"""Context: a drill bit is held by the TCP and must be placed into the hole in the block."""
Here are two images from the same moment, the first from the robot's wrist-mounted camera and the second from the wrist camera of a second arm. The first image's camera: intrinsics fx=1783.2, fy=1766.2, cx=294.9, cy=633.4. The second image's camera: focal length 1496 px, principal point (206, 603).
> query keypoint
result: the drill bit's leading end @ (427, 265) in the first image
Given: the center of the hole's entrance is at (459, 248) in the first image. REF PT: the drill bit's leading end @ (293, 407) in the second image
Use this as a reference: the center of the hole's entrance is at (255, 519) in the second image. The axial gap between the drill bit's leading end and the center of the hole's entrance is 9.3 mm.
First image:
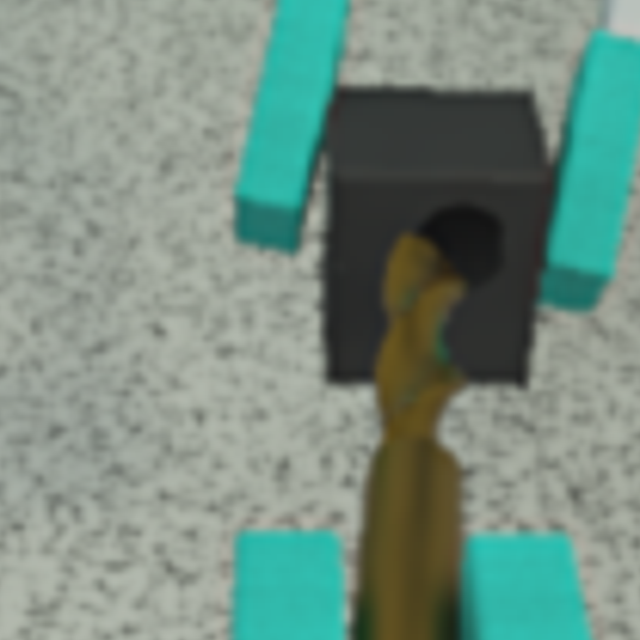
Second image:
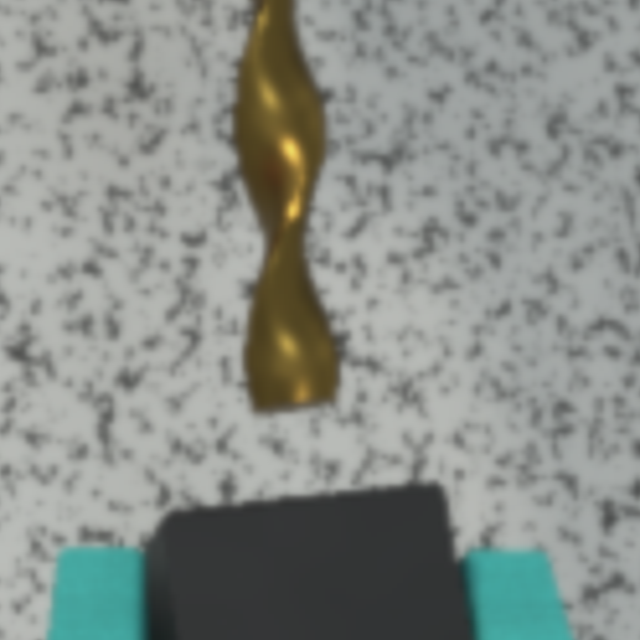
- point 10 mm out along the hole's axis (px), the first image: (466, 291)
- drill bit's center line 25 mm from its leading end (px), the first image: (421, 369)
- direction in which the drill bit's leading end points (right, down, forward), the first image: [0.08, -0.58, 0.81]
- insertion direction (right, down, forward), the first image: [0.00, -0.64, 0.77]
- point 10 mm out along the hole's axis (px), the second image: (240, 413)
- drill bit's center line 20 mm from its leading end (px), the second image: (283, 191)
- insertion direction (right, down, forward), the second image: [0.14, 0.98, -0.14]
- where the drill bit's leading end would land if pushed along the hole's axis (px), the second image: (309, 507)
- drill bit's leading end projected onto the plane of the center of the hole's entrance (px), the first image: (422, 225)
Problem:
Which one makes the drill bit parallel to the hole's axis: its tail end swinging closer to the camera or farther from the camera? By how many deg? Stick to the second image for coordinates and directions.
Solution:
3.3° farther
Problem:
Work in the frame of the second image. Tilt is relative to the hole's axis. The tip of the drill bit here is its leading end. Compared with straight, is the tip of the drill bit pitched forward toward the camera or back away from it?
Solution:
The tip is pitched back away from the camera.
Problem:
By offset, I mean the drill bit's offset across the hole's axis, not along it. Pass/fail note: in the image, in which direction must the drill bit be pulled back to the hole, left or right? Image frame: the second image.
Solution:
Left
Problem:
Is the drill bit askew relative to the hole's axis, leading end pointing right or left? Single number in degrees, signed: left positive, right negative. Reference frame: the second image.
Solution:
5.9
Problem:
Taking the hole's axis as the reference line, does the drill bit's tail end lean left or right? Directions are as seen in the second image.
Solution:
right
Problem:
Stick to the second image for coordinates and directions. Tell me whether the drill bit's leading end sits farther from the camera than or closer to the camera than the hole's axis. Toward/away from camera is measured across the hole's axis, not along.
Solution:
closer
